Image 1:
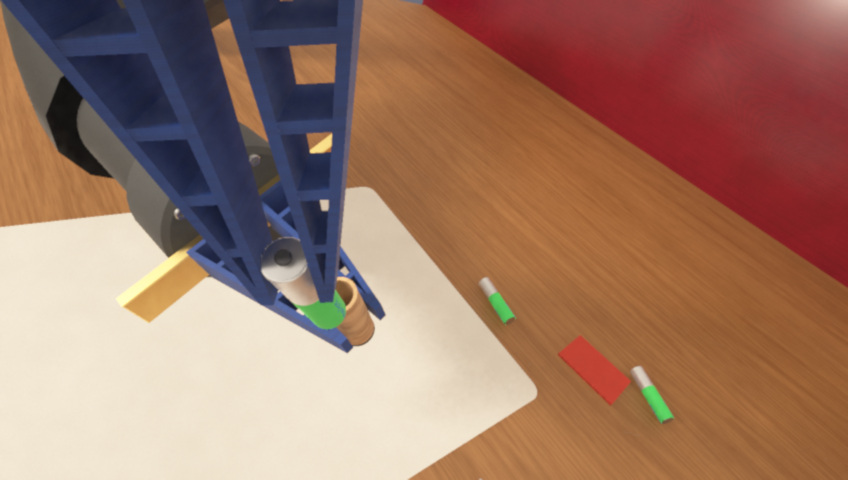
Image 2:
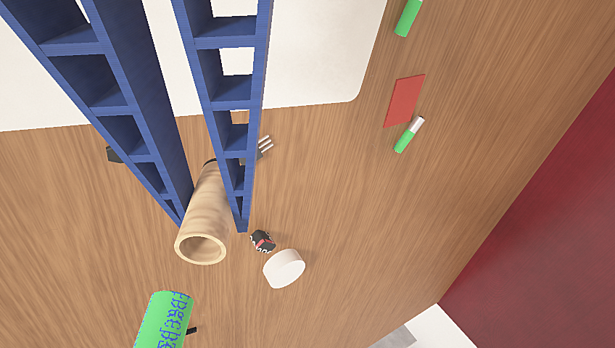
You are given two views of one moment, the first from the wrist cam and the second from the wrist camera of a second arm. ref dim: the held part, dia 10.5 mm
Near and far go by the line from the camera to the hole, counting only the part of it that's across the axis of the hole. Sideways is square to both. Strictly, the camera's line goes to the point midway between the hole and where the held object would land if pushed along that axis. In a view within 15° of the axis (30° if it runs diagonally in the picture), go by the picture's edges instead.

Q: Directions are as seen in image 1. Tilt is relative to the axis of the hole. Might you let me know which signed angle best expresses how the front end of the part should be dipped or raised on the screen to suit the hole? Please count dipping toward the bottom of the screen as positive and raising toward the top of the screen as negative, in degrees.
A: +8°
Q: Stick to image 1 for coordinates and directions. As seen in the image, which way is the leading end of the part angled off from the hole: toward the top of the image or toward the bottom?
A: top
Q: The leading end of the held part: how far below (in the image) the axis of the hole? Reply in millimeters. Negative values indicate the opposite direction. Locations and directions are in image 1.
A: 10
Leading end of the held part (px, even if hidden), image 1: [328, 312]
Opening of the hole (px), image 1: [337, 295]
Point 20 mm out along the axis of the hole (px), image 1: [319, 266]
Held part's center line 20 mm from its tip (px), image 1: [312, 292]
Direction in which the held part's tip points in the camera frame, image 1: [0.02, 0.40, 0.91]
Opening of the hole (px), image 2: [200, 249]
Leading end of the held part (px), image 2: [173, 297]
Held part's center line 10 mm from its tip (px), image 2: [160, 339]
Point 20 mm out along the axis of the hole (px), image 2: [179, 324]
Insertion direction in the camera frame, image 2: [-0.03, -0.63, 0.78]
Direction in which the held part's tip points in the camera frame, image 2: [0.03, -0.74, 0.67]
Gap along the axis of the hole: 9 mm
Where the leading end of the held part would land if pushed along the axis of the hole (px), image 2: [183, 267]
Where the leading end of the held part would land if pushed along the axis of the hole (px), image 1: [336, 323]
